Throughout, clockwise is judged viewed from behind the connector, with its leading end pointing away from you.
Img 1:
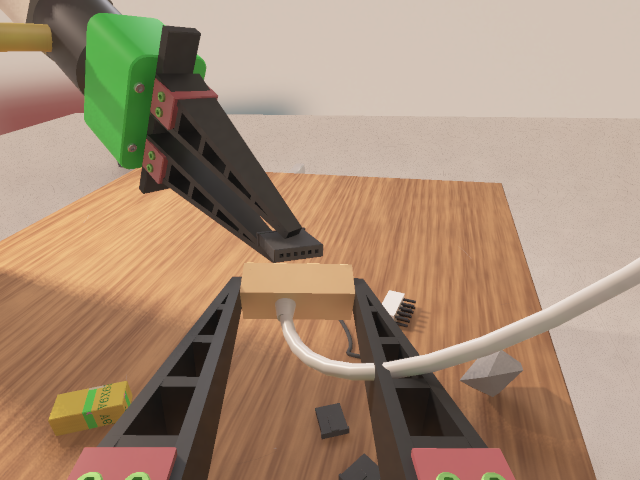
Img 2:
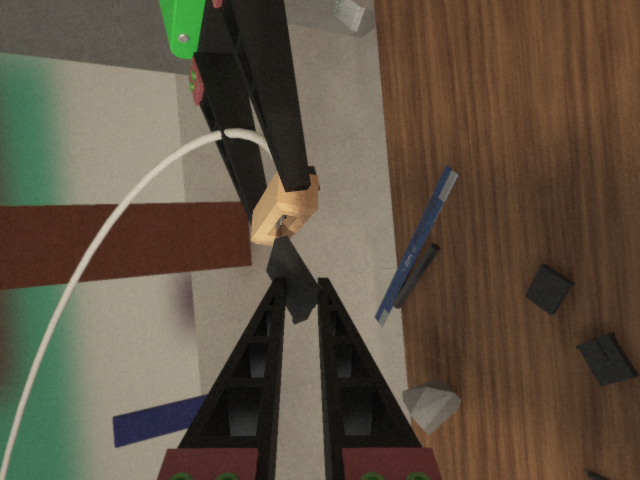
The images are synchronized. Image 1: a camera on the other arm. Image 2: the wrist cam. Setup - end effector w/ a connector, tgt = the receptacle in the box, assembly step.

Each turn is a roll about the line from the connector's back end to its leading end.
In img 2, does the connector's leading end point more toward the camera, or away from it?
Away

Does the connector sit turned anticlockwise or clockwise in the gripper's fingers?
Clockwise

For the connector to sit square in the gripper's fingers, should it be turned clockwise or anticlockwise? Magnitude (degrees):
14.4° anticlockwise
